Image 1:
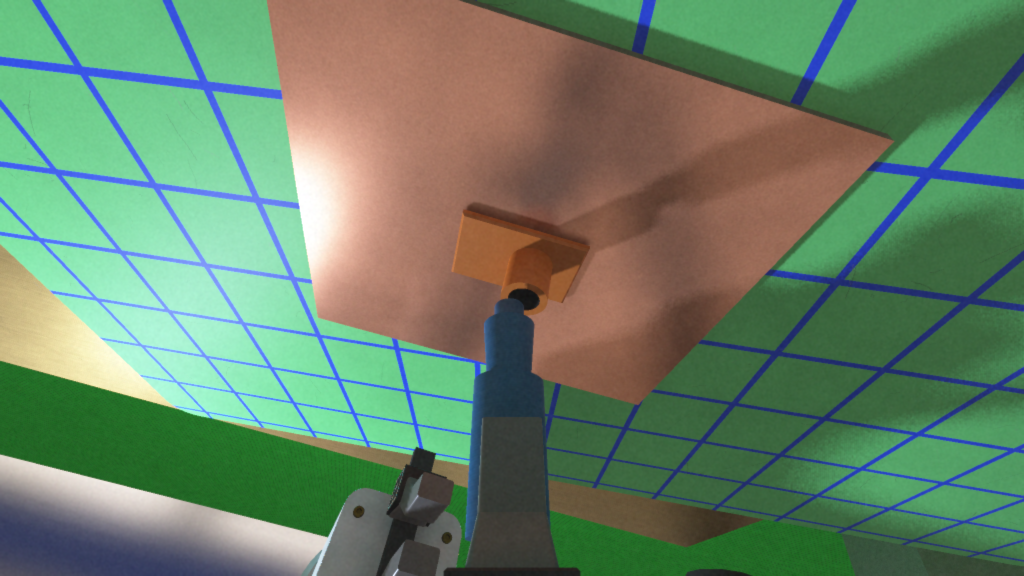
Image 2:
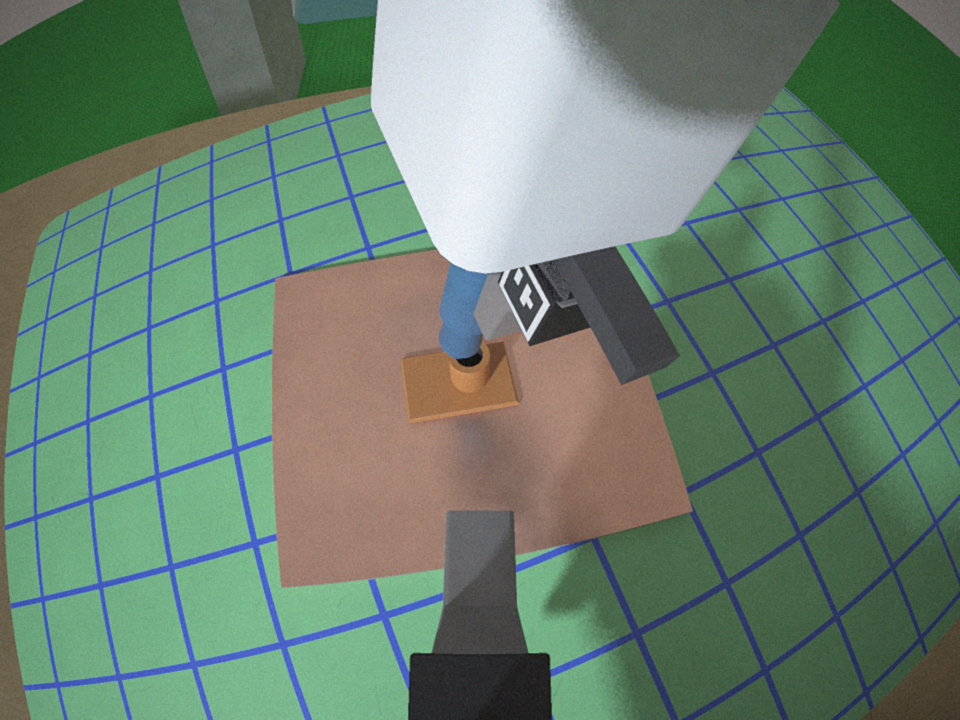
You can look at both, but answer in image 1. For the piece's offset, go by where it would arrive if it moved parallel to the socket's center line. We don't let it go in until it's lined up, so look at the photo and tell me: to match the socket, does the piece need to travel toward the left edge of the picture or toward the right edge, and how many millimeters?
Toward the right edge, 4 mm
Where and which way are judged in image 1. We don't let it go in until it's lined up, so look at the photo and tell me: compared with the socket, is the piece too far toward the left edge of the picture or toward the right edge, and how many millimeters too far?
Toward the left edge, 4 mm
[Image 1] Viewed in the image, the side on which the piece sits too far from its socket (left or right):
Left
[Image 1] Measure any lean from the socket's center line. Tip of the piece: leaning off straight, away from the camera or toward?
Toward
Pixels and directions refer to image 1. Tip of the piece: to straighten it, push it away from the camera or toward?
Away
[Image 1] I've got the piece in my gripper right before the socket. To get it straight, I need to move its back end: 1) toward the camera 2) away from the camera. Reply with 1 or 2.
1
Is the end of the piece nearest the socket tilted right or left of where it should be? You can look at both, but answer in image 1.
left
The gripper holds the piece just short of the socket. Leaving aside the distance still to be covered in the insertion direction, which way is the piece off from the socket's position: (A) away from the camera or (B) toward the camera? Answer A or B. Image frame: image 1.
B
